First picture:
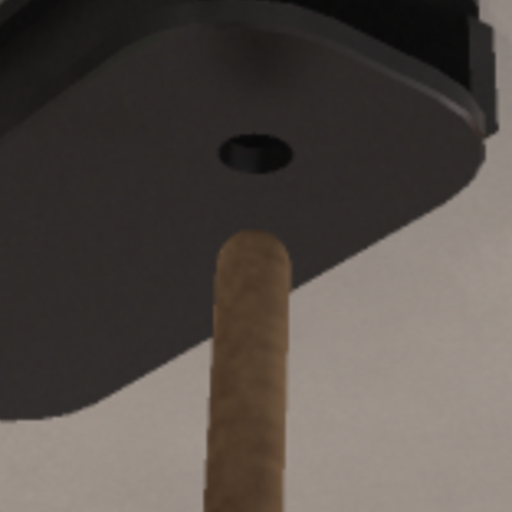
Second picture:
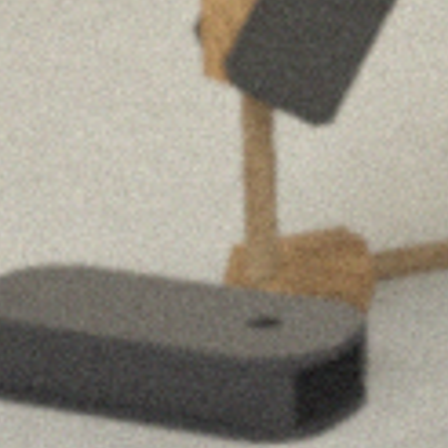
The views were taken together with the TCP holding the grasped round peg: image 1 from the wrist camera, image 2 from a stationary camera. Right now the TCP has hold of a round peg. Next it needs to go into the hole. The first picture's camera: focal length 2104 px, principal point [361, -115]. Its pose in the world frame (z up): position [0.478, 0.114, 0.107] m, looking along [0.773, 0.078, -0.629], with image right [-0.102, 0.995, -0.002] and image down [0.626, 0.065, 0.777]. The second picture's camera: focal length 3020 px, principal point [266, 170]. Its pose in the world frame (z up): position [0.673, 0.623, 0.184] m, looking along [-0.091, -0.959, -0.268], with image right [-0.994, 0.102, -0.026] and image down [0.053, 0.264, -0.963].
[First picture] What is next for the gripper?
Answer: It's lined up and straight, so slide it straight in.

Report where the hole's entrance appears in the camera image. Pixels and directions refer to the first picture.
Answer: [255, 154]

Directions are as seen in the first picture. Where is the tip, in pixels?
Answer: [254, 234]

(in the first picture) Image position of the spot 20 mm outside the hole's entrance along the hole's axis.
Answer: [247, 378]

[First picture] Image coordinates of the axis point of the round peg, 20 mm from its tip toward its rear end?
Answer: [244, 472]

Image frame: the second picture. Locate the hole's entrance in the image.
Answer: [263, 323]

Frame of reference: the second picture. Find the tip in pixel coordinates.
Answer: [262, 282]

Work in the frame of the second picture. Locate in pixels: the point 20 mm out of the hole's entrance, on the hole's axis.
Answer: [260, 214]

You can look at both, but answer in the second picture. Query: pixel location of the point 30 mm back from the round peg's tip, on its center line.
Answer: [258, 117]

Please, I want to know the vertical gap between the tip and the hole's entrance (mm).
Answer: 7.5 mm

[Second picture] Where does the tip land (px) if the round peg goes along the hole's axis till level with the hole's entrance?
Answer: [263, 323]

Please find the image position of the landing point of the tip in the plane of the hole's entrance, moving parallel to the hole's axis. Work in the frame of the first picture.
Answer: [257, 154]

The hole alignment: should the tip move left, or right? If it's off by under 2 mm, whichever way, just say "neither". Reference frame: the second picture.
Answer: neither
